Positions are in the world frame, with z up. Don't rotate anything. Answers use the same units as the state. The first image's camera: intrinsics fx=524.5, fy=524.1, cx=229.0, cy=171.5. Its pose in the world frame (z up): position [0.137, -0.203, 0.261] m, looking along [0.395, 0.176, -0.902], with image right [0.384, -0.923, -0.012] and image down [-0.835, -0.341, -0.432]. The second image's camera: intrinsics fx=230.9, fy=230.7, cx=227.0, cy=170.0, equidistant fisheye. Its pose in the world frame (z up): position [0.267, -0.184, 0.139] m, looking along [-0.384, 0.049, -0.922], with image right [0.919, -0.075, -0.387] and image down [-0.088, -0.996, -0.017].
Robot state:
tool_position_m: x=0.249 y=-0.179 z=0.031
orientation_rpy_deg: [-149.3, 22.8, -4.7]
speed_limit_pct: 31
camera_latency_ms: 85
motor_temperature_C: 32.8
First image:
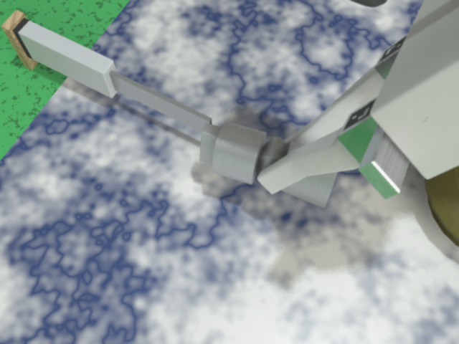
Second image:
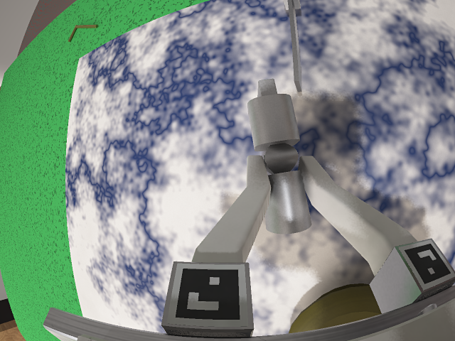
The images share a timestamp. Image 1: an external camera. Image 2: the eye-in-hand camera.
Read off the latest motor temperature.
32.8 C
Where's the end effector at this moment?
x=0.249 y=-0.179 z=0.031
